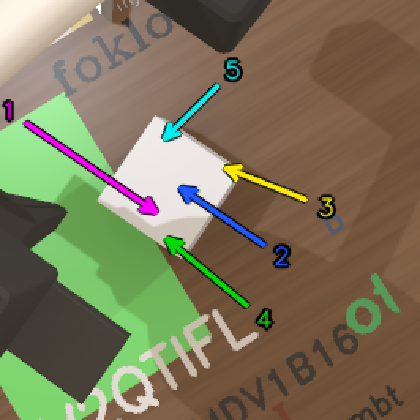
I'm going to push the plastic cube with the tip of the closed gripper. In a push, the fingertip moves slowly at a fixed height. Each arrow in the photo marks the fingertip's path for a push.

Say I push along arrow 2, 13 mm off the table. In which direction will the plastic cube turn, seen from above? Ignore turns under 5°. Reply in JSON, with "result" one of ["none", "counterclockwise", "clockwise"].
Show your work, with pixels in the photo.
The push goes from (263, 244) to (181, 188).
In the photo, it goes mostly left.
The center of mass is at (174, 185).
The push's line passes through the center of mass.
Pushing left, through the center of mass, slides it with almost no turn.
Answer: {"result": "none"}
